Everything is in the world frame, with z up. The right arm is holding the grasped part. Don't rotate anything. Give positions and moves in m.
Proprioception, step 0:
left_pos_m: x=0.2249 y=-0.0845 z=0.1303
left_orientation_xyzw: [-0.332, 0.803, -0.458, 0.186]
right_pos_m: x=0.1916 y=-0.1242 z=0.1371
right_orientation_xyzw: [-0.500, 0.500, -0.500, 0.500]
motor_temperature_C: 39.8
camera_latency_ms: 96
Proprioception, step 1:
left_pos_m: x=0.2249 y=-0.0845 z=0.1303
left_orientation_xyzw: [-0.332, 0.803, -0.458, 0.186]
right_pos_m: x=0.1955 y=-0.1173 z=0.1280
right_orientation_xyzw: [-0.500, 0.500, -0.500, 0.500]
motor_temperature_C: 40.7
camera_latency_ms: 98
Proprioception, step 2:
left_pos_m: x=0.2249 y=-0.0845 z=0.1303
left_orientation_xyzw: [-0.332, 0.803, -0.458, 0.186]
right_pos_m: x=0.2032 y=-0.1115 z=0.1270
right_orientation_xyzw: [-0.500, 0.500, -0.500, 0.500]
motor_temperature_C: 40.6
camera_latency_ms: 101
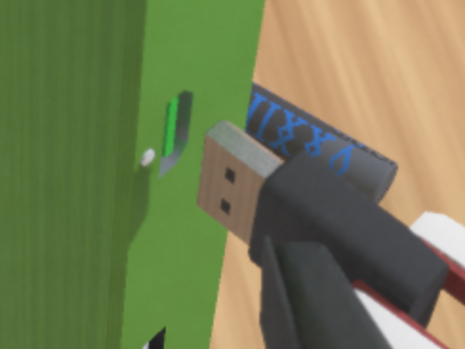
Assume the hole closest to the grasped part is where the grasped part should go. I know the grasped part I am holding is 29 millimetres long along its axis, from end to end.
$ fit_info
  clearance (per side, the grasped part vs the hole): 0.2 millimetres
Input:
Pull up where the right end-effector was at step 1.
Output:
x=0.1955 y=-0.1173 z=0.1280
